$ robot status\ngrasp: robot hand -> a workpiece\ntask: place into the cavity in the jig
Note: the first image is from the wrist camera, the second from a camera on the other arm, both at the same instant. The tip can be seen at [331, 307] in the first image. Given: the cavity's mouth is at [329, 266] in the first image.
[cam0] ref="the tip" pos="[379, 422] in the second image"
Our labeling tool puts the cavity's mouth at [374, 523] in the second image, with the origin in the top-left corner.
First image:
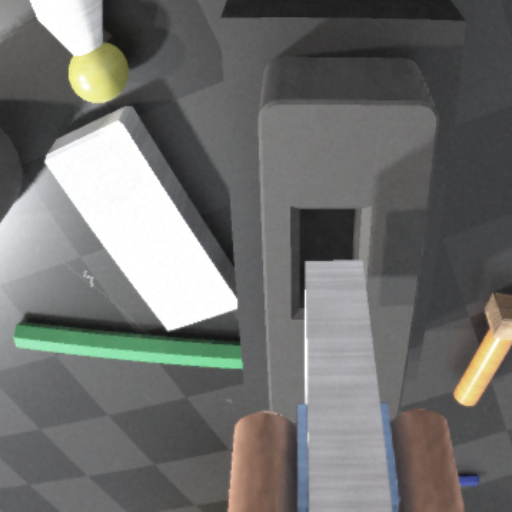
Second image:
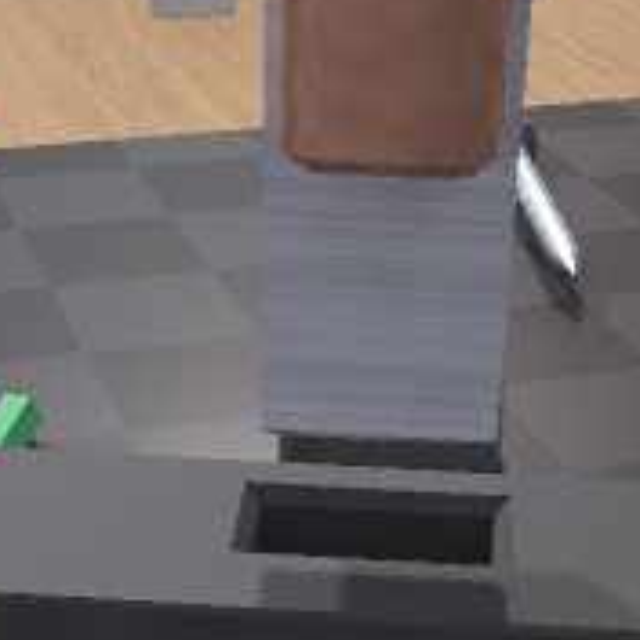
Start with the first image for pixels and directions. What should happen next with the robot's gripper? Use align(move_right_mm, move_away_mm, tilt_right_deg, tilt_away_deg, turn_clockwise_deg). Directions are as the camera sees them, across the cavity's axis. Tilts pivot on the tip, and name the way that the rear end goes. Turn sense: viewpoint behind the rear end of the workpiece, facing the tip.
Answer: align(0.0, 0.0, 0, 0, 0)
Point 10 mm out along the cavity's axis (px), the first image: [331, 303]
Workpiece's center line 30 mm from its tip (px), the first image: [340, 452]
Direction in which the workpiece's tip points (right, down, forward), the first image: [-0.02, -0.50, 0.87]
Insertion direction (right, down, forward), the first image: [-0.02, -0.50, 0.87]
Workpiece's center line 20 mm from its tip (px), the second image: [388, 221]
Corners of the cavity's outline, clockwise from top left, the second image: [259, 489], [495, 503], [496, 558], [248, 544]
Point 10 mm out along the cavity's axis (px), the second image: [378, 431]
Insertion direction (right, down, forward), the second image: [-0.02, 0.87, 0.49]
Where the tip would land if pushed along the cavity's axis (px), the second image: [374, 523]
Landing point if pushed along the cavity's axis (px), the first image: [329, 266]
